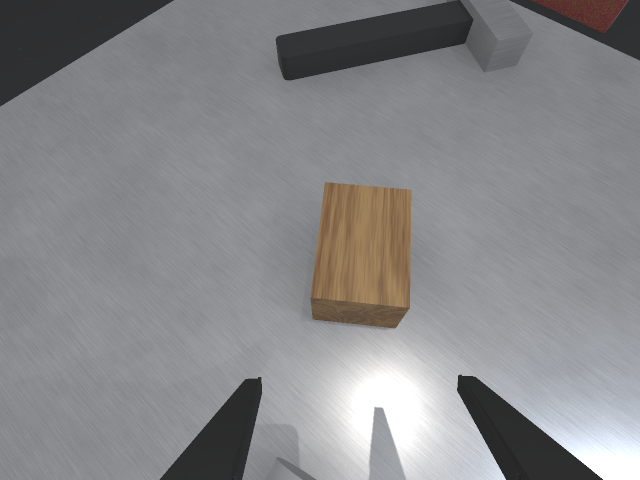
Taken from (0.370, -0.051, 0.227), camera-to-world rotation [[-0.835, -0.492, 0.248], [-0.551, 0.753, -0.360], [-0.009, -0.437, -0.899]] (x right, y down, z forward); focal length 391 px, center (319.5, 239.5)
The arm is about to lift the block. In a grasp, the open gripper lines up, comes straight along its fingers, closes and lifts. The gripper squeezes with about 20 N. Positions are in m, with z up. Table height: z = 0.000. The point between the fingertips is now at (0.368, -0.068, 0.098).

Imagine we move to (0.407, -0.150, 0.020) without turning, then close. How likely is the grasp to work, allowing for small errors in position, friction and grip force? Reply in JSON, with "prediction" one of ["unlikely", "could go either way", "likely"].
{"prediction": "likely"}
